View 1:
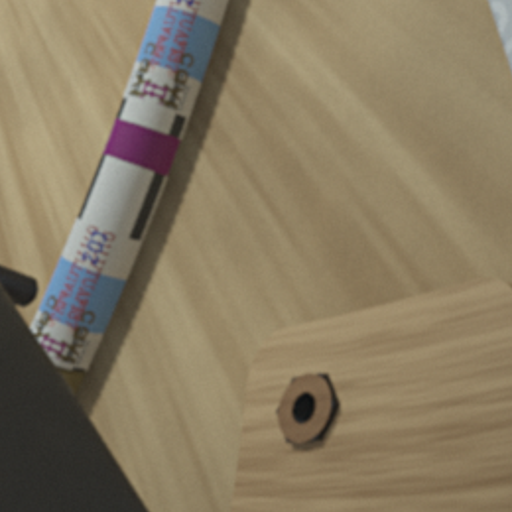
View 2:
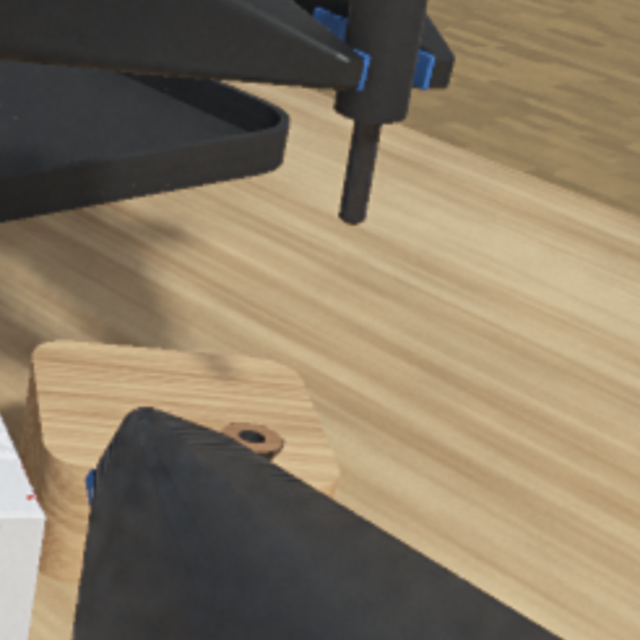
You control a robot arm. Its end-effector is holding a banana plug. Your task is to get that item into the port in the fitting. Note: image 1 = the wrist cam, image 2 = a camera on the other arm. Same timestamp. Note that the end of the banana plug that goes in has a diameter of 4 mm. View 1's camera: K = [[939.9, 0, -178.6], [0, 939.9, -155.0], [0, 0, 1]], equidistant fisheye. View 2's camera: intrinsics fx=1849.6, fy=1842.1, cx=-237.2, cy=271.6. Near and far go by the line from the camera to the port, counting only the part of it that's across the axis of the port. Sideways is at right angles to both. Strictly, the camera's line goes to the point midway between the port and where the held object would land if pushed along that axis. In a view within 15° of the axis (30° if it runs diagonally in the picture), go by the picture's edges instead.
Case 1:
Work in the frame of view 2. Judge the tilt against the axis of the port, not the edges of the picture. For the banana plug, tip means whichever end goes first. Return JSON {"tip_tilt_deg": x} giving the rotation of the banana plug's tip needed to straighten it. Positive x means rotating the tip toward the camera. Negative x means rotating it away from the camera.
{"tip_tilt_deg": 4}
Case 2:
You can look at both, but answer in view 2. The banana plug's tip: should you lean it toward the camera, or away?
toward
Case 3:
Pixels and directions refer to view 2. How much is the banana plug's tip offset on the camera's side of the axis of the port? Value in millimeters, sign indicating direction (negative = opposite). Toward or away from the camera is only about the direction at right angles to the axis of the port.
+7.1
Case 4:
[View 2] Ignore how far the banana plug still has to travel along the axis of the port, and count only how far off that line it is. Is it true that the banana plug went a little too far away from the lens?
No
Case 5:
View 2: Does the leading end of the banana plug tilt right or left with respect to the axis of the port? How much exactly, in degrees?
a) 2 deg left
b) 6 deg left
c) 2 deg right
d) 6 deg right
c
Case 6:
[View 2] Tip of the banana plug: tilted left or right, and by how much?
Right by 2°
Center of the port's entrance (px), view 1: (304, 408)
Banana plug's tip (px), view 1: (31, 293)
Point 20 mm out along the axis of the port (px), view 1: (198, 391)
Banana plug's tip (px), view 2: (351, 220)
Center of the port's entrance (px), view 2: (251, 437)
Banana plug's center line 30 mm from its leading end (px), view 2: (383, 33)
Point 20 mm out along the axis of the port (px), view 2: (273, 328)
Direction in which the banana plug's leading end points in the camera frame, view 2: [0.00, 0.88, 0.47]
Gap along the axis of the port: 43.0 mm
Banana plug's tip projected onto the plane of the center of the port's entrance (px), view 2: (299, 467)
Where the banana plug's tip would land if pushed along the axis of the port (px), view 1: (278, 351)
